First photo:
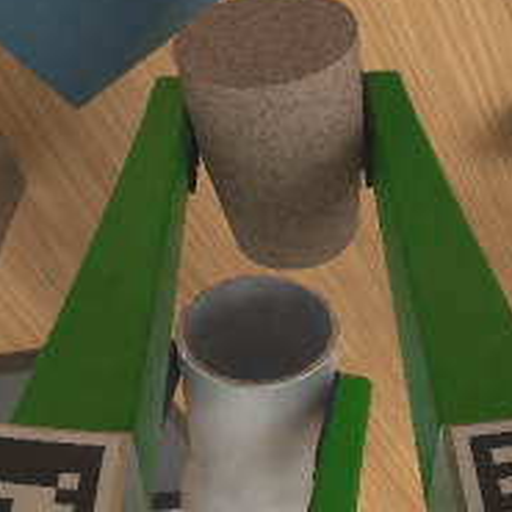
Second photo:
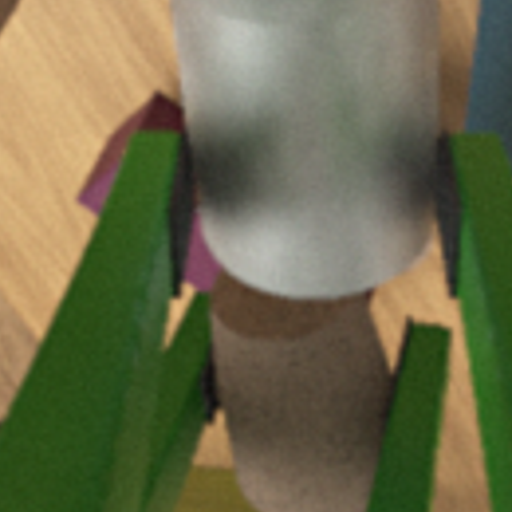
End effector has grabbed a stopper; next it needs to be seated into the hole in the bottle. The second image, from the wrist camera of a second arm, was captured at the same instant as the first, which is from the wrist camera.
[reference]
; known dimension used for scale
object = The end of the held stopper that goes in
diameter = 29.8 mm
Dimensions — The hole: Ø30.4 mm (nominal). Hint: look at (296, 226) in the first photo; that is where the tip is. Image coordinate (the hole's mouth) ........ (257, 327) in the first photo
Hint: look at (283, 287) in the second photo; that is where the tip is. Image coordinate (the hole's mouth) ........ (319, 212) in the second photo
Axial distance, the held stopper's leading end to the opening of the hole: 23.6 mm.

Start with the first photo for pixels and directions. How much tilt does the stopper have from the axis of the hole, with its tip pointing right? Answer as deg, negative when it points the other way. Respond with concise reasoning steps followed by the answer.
Tip at (296, 226)
30 mm back along its center line: (276, 105)
If it were straight, that would be at (294, 98)
The difference has a component of 18.2 px left
At about 5.67 px/mm, that's 18.2 / 5.67 = 3.2 mm
Its back end leans asin(3.2 / 30) = 6° that way, so its tip points right
=> 6
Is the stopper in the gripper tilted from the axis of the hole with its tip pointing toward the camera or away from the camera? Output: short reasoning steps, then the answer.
Tip at (296, 226)
30 mm back along its center line: (276, 105)
If it were straight, that would be at (294, 98)
The difference has a component of 5.1 px toward the camera
At about 2.95 px/mm, that's 5.1 / 2.95 = 1.7 mm
Its back end leans asin(1.7 / 30) = 3° that way, so its tip points away from the camera
=> away
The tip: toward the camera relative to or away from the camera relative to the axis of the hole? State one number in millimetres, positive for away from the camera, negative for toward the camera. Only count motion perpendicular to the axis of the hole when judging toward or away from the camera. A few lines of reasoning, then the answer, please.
The first photo: tip at (296, 226), hole at (257, 327)
The second photo: tip at (283, 287), hole at (319, 212)
Let g be the gap along the axis, d the offset away from the first photo's camera, and s the offset to the right in the first photo
s ≈ 8.2 mm
In the first photo it looks 19.6 mm out along the axis: 0.69 g + 0.73 d - 0.02 s = 19.6
In the second photo it looks 11.8 mm out along the axis: 0.71 g - 0.67 d - 0.2 s = 11.8
Solving: g = 23.5 mm, d = 4.9 mm
=> 4.9
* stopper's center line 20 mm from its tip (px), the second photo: (302, 370)
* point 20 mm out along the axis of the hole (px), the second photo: (325, 303)
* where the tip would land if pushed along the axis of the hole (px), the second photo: (273, 182)
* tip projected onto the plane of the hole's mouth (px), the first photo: (296, 309)
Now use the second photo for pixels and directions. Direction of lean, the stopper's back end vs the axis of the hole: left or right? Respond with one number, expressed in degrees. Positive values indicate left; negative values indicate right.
-5
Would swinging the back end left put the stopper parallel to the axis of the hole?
yes
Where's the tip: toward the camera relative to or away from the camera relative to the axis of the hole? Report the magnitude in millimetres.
7.2 mm away
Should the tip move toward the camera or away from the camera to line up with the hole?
toward
